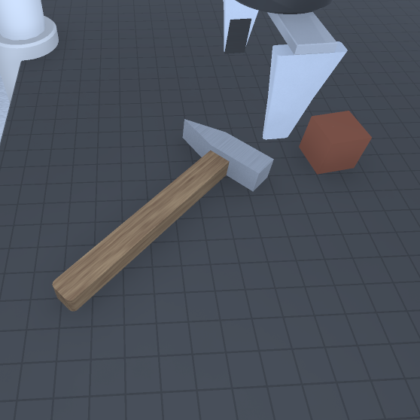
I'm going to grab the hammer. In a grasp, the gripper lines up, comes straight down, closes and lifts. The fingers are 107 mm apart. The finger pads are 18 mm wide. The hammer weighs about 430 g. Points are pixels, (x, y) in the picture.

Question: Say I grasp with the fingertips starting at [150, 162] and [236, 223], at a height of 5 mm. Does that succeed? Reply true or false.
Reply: true
